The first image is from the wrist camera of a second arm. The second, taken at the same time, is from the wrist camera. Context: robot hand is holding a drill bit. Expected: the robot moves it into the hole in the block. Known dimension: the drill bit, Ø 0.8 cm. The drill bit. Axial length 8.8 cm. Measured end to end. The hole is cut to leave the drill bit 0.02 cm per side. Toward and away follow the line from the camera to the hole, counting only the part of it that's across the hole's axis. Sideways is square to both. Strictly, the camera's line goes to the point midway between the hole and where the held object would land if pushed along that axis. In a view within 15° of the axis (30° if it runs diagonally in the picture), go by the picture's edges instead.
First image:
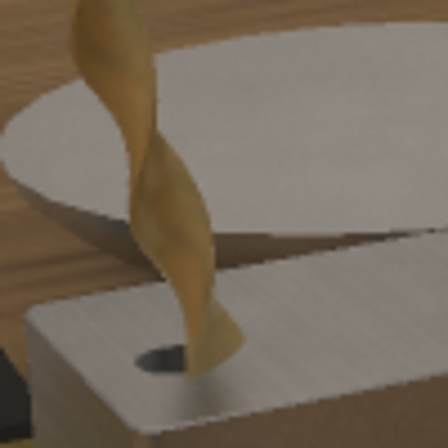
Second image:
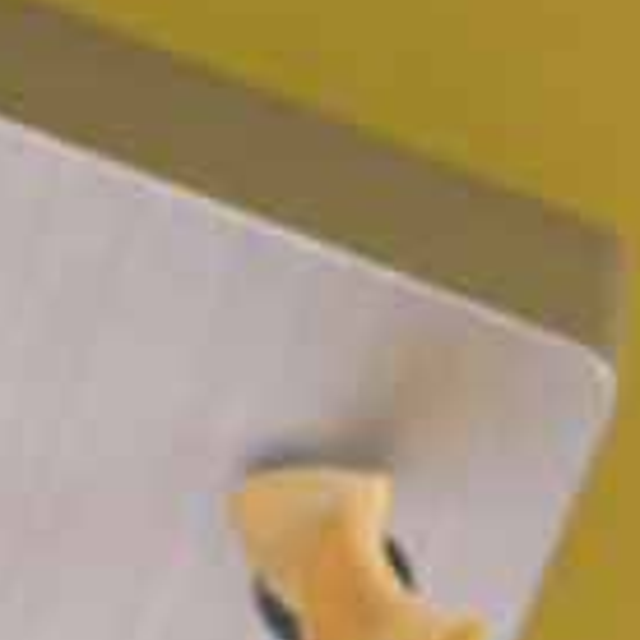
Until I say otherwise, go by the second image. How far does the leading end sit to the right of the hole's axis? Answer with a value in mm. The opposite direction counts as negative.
-2.7
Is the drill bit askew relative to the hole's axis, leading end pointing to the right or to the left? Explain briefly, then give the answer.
Leading end at (307, 499)
10 mm back along its center line: (346, 566)
If it were straight, that would be at (281, 571)
The difference has a component of 60.3 px to the right
At about 21.22 px/mm, that's 60.3 / 21.22 = 2.8 mm
Its back end leans asin(2.8 / 10) = 16° that way, so its leading end points to the left
=> Left
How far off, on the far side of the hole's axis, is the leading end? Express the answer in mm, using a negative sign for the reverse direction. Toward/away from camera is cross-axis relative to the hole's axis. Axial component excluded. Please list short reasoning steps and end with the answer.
The second image: leading end at (307, 499), hole at (333, 588)
The first image: leading end at (215, 356), hole at (174, 359)
Let g be the gap along the axis, d the offset away from the second image's camera, and s the offset to the right in the second image
s ≈ -2.7 mm
In the second image it looks -4.0 mm out along the axis: 0.39 g + 0.92 d + 0.02 s = -4.0
In the first image it looks 0.0 mm out along the axis: 0.94 g + 0.32 d - 0.11 s = 0.0
Solving: g = 1.3 mm, d = -4.9 mm
=> -4.9
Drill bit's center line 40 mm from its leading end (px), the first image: (100, 17)
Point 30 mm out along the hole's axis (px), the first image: (155, 76)
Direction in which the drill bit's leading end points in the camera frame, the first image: [0.28, 0.91, 0.30]
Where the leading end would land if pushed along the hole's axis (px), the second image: (310, 490)
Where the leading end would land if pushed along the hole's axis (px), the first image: (216, 369)
